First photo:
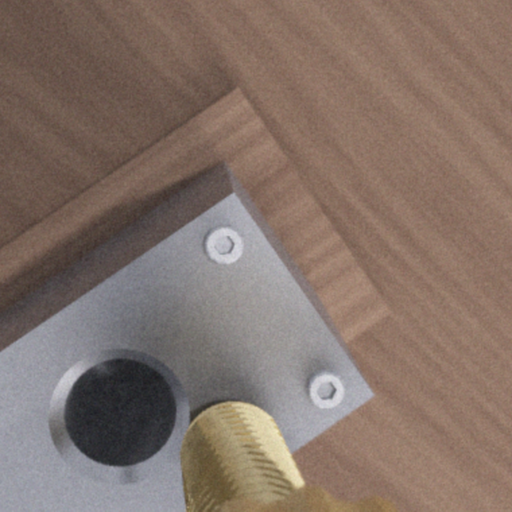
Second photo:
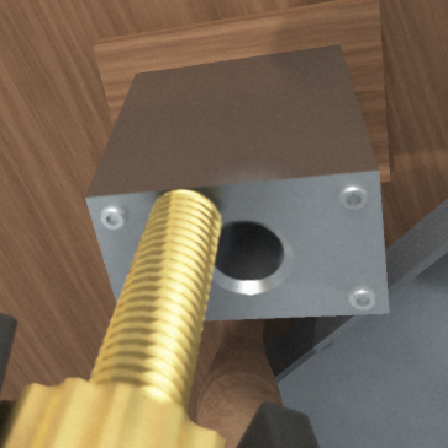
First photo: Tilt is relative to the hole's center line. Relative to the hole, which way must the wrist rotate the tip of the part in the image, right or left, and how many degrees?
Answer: Right, 4 degrees
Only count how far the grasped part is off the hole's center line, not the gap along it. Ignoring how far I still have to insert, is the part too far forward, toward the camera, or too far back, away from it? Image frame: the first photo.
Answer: It's too far back.
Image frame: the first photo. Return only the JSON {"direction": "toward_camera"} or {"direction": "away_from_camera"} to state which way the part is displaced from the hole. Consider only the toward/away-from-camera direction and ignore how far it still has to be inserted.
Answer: {"direction": "away_from_camera"}
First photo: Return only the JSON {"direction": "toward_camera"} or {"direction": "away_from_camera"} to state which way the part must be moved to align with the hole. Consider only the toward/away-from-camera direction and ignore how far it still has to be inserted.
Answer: {"direction": "toward_camera"}
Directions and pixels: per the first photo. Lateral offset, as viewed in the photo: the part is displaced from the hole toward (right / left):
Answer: Right
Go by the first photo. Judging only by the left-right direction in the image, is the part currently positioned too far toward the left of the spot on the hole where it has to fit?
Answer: No
